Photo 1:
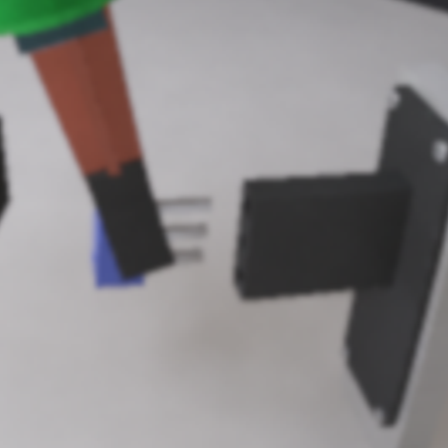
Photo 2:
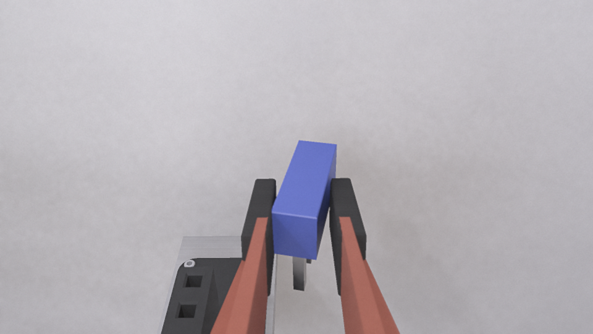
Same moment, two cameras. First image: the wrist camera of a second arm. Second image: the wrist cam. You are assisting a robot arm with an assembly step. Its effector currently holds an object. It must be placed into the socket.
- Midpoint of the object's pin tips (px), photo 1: (206, 230)
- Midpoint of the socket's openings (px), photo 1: (242, 241)
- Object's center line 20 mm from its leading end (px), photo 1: (147, 233)
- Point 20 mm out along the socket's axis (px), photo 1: (172, 246)
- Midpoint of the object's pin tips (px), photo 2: (307, 259)
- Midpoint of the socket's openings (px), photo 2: (187, 309)
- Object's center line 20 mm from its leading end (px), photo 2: (306, 216)
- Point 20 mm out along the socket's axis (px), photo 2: (176, 266)
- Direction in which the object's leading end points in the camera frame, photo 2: [0.01, 0.81, 0.59]
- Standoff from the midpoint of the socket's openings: 0.2 mm
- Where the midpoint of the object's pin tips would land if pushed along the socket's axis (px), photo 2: (307, 259)
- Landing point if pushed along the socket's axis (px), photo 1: (207, 230)

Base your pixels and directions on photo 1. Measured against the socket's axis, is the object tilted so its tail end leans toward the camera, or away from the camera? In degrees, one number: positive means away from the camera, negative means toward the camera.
0.0

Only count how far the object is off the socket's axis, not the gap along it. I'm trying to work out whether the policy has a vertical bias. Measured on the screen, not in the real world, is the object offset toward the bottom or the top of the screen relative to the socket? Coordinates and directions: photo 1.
Top

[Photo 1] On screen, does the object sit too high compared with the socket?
Yes

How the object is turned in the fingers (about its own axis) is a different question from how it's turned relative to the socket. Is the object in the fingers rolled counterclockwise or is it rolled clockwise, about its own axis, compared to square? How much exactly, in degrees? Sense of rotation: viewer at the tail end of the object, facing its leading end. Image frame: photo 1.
12.1 deg clockwise

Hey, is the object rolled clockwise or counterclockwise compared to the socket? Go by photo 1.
Clockwise

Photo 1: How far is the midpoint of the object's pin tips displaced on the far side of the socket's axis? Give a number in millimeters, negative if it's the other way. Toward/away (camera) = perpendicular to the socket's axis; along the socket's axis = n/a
43.1

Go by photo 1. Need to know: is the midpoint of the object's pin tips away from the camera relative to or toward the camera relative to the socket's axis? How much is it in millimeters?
43.1 mm away
